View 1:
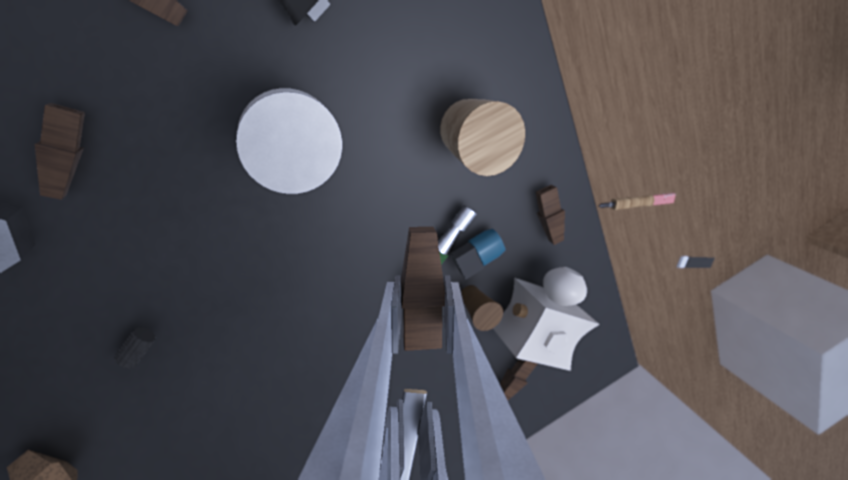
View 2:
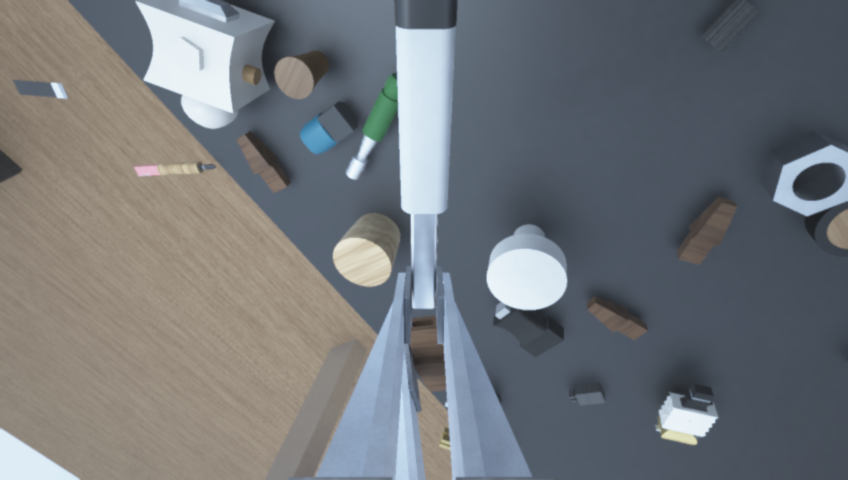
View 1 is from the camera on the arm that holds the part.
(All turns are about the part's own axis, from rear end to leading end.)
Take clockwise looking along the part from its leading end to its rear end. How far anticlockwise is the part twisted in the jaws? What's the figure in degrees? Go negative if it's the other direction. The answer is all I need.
-7
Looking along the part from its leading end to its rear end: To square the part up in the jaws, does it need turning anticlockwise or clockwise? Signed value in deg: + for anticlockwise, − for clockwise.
7
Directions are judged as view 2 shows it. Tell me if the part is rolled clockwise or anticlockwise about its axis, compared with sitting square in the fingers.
clockwise
